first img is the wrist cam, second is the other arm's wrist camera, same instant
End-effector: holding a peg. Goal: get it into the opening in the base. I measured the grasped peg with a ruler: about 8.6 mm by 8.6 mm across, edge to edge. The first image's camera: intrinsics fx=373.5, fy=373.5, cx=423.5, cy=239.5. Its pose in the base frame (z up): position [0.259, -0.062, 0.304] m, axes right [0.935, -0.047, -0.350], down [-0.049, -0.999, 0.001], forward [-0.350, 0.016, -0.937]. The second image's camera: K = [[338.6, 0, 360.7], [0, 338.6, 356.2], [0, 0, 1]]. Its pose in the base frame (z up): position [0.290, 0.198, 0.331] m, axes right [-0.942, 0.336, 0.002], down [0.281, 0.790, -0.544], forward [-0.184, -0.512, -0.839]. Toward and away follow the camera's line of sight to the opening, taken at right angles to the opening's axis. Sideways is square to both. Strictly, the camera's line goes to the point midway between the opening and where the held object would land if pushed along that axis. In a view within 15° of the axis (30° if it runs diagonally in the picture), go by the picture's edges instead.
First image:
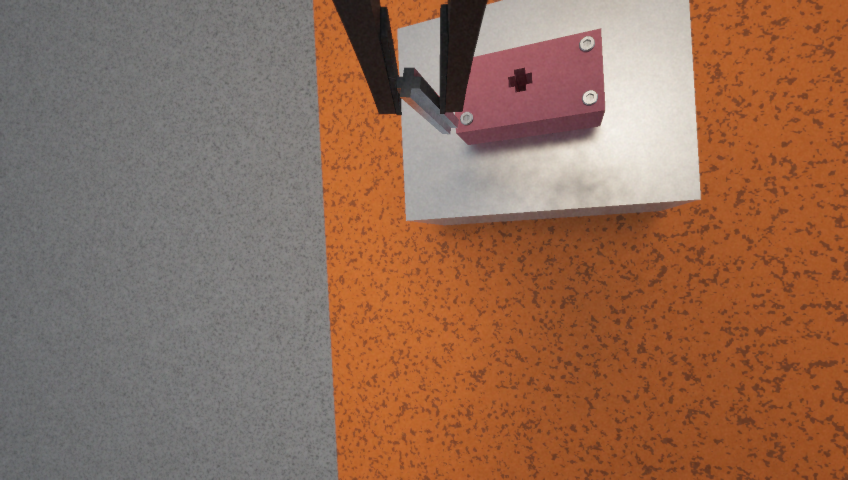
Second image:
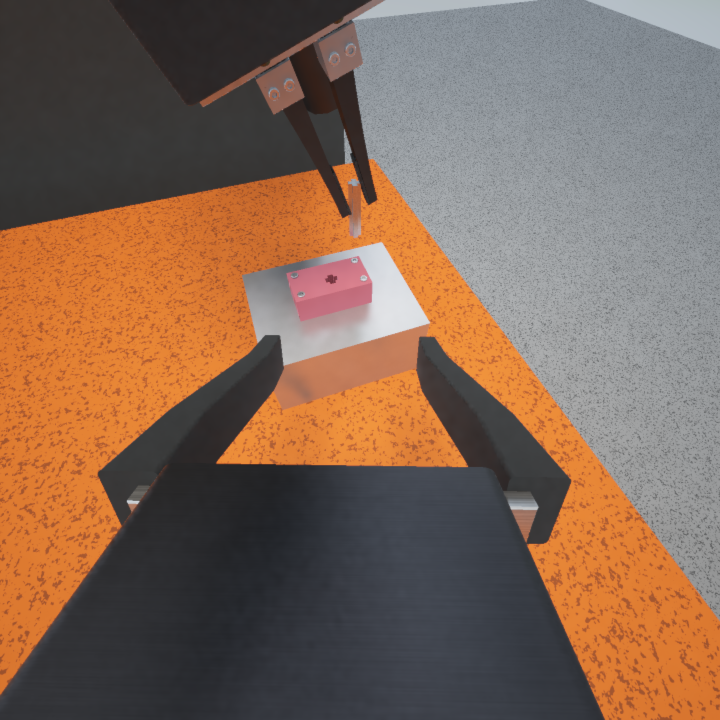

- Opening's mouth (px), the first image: [520, 80]
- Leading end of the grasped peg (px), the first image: [447, 123]
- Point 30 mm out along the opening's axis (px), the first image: [510, 45]
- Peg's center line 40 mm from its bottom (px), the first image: [408, 84]
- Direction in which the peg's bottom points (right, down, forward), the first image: [0.35, 0.00, 0.94]
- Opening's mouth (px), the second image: [331, 279]
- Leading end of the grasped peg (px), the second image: [355, 234]
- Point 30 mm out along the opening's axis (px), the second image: [328, 248]
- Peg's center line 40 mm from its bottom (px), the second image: [354, 184]
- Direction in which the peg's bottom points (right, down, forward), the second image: [0.00, 0.54, 0.84]
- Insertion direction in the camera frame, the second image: [0.00, 0.54, 0.84]
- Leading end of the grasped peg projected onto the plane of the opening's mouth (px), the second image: [355, 255]
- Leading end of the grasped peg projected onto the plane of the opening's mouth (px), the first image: [461, 136]

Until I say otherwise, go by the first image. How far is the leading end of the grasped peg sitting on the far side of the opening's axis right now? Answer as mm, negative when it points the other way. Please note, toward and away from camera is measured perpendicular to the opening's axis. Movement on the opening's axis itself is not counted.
-6.9

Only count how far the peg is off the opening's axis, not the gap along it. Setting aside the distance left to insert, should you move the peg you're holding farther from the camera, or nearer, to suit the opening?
Farther

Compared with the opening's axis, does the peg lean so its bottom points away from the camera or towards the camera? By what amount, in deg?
0 deg

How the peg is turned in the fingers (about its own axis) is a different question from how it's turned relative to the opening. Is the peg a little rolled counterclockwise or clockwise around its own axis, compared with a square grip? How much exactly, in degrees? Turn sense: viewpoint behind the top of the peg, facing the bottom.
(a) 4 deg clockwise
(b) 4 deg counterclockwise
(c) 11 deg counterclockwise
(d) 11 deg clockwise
d

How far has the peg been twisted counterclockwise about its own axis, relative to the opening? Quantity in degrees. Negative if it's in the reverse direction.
-12
